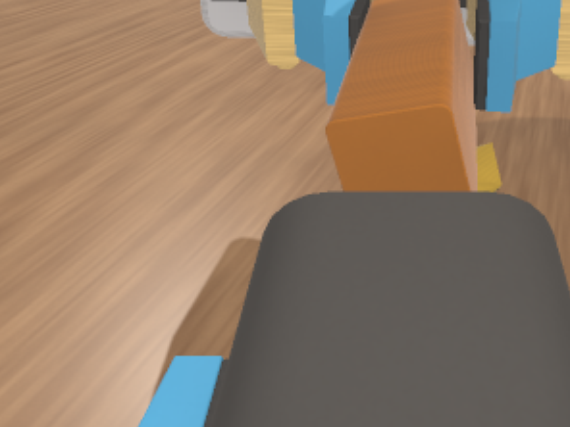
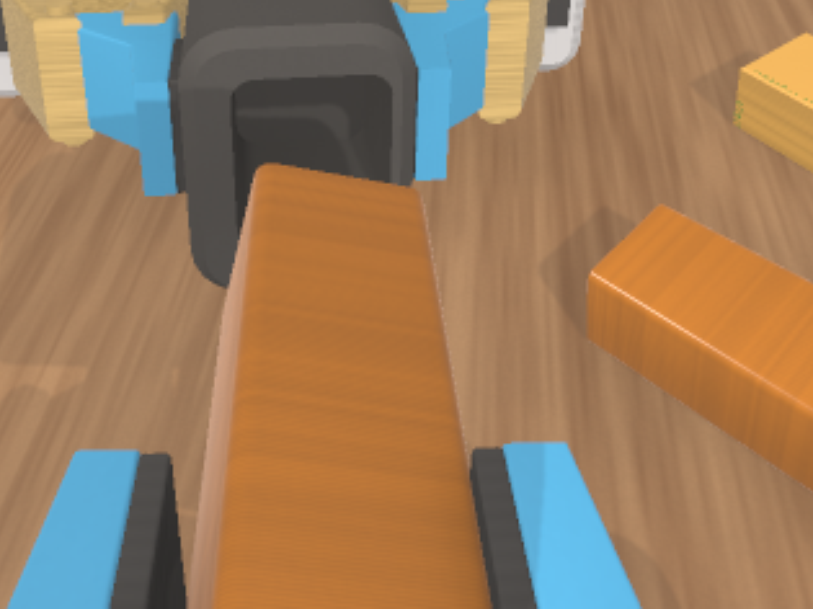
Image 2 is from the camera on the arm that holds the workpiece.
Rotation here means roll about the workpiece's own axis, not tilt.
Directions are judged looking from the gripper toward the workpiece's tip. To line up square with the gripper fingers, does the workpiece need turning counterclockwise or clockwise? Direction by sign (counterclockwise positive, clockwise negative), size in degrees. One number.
+13
